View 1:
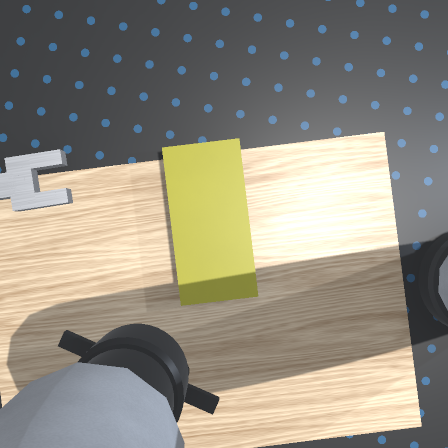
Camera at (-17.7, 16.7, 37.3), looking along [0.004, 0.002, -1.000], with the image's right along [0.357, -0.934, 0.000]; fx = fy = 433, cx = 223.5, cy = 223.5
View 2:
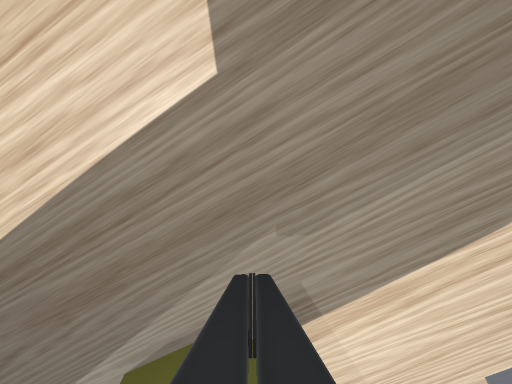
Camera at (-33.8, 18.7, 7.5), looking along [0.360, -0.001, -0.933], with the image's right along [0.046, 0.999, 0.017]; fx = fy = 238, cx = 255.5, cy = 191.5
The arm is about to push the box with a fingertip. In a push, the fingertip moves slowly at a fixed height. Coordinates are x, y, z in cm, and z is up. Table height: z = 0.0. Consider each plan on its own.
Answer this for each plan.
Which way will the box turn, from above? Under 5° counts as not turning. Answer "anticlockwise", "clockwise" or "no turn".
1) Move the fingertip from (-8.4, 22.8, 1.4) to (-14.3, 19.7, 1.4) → no turn
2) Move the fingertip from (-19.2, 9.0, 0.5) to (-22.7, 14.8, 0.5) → clockwise
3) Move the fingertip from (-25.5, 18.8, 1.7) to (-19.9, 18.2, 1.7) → anticlockwise
